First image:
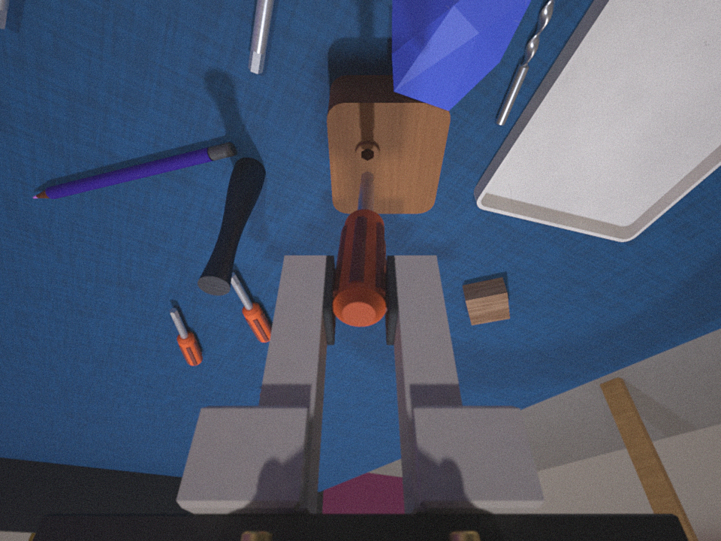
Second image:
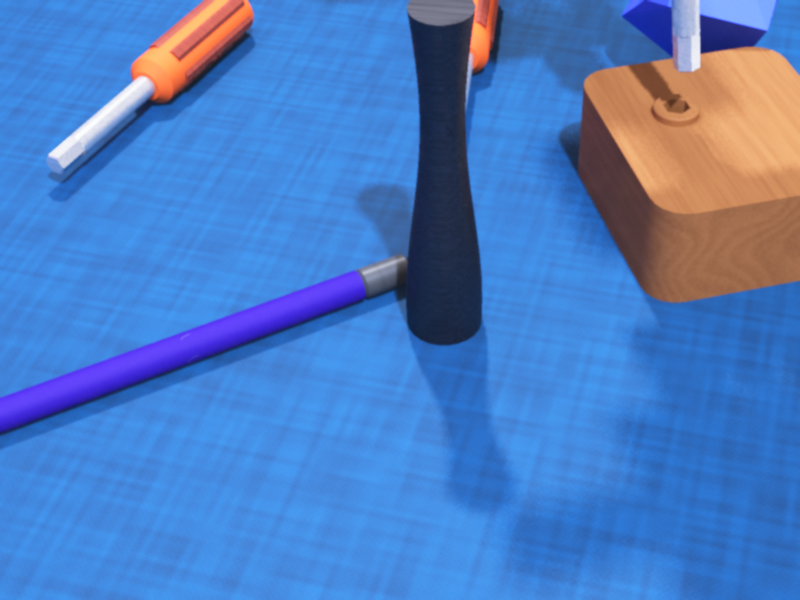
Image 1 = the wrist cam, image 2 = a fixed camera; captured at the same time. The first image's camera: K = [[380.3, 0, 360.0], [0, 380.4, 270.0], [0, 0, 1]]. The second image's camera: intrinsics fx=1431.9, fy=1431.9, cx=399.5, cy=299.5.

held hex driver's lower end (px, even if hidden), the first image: (367, 177)
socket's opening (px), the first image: (367, 154)
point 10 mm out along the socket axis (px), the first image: (367, 166)
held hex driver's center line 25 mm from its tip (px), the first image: (366, 200)
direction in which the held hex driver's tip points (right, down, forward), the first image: [0.04, -0.60, 0.80]
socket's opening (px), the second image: (676, 106)
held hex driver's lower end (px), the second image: (686, 68)
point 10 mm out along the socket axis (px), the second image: (680, 74)
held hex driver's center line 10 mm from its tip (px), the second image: (686, 32)
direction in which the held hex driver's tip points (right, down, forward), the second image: [0.12, 0.86, 0.49]
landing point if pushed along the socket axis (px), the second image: (681, 113)
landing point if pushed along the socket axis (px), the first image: (367, 160)

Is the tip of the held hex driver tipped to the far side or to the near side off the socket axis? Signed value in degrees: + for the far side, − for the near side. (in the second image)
-11

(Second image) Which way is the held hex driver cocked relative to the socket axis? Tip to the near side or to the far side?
near side

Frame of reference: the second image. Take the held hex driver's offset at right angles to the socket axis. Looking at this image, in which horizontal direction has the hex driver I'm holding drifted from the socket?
To the right.

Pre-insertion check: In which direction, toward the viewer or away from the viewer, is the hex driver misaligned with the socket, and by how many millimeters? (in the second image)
Toward the viewer, 3.3 mm

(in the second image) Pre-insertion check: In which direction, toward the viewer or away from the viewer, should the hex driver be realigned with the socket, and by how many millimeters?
Away from the viewer, 3.3 mm

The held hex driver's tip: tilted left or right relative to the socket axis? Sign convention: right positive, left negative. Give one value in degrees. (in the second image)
+8

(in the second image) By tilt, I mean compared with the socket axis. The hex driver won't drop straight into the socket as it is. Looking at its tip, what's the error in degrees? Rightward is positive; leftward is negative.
+8°
